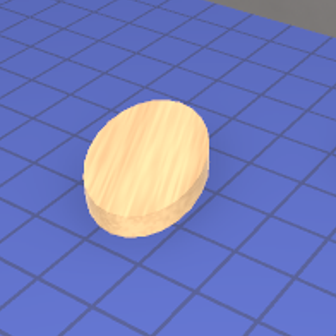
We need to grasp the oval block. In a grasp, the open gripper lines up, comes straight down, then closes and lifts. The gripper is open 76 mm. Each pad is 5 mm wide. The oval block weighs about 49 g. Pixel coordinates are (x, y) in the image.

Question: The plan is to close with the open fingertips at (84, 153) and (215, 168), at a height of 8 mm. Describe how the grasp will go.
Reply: It's held firmly, and lifts cleanly.
